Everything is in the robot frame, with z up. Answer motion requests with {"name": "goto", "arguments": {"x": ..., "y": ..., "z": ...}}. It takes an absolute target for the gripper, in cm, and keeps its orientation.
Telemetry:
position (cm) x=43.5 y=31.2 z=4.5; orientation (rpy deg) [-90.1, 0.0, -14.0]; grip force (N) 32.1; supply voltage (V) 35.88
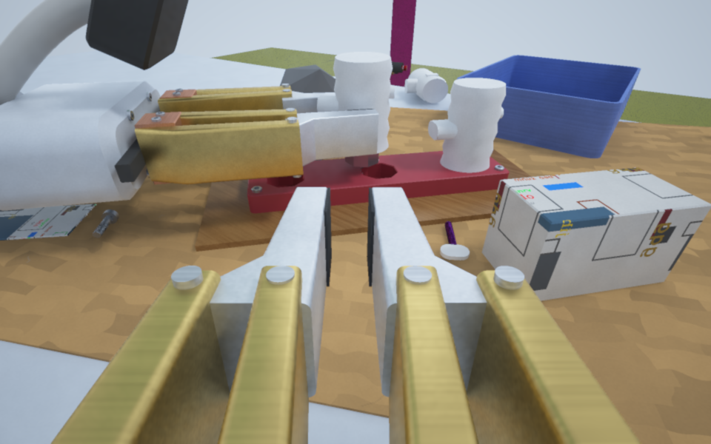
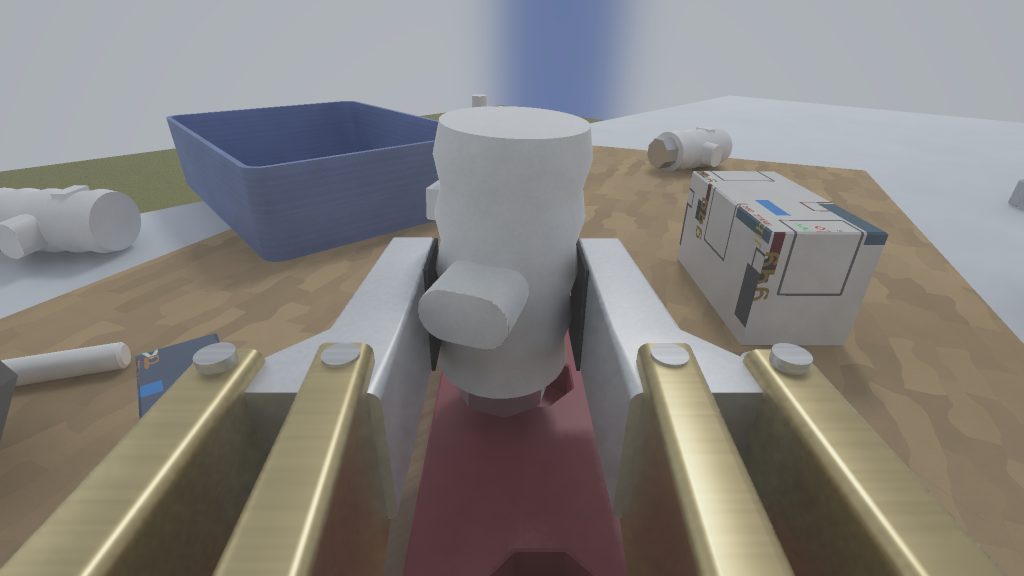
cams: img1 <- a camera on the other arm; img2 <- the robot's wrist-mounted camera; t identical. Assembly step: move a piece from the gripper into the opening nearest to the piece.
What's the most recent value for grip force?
32.1 N
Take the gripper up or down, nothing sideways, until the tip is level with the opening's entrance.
{"name": "goto", "arguments": {"x": 43.5, "y": 31.2, "z": 4.0}}
